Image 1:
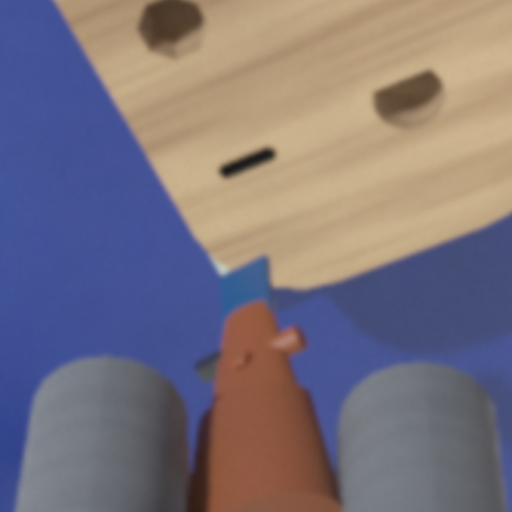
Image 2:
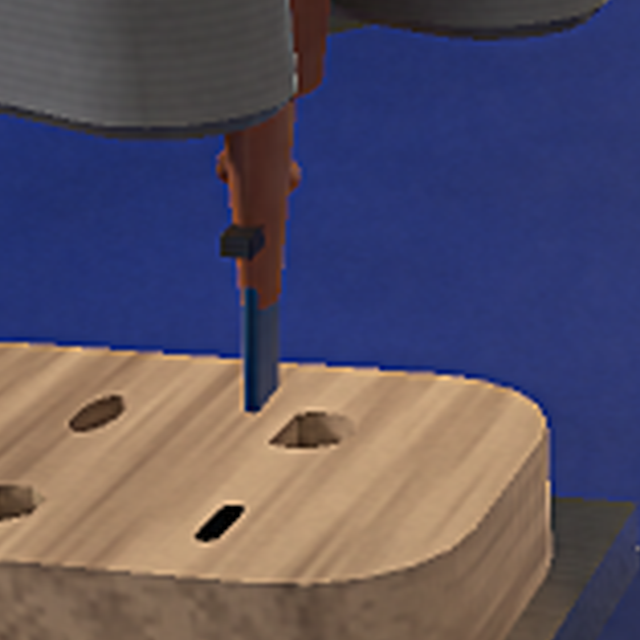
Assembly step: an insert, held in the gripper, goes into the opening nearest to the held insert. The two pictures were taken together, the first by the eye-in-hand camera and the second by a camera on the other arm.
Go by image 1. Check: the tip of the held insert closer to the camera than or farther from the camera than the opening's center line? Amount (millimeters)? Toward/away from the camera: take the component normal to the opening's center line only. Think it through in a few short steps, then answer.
Image 1: tip at [245, 268], opening at [247, 162]
Image 2: tip at [261, 398], opening at [220, 522]
Let g be the gap along the axis, d the offset away from image 1's camera, and s the offset to the right in image 1
s ≈ -0.1 mm
In image 1 it looks 10.0 mm out along the axis: 0.54 g + 0.84 d = 10.0
In image 2 it looks 7.7 mm out along the axis: 0.92 g - 0.3 d + 0.25 s = 7.7
Solving: g = 10.2 mm, d = 5.4 mm
So: farther, 5.4 mm
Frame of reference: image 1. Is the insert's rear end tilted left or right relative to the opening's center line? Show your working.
Tip at [245, 268]
30 mm back along its center line: [259, 494]
If it were straight, that would be at [241, 479]
The difference has a component of 18.3 px right
At about 11.77 px/mm, that's 18.3 / 11.77 = 1.6 mm
Its rear end leans asin(1.6 / 30) = 3° that way, so its tip points left
So: right
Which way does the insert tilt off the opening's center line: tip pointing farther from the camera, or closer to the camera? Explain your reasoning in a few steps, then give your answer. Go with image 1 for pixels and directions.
Tip at [245, 268]
30 mm back along its center line: [259, 494]
If it were straight, that would be at [241, 479]
The difference has a component of 15.2 px farther from the camera
At about 8.67 px/mm, that's 15.2 / 8.67 = 1.8 mm
Its rear end leans asin(1.8 / 30) = 3° that way, so its tip points closer to the camera
So: closer
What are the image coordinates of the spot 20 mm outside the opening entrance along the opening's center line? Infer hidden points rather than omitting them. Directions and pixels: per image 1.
[245, 284]
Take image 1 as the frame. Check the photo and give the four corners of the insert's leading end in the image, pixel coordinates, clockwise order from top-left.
[218, 276], [266, 252], [271, 259], [224, 283]
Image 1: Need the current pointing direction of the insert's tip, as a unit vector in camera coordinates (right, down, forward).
[-0.04, -0.73, 0.69]
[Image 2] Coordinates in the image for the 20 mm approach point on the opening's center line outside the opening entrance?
[190, 232]
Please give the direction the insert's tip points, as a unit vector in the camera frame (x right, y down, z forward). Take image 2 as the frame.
[-0.08, 0.88, 0.48]
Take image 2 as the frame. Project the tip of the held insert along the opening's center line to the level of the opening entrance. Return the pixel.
[274, 543]
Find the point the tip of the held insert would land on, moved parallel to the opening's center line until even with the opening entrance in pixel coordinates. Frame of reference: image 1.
[246, 208]
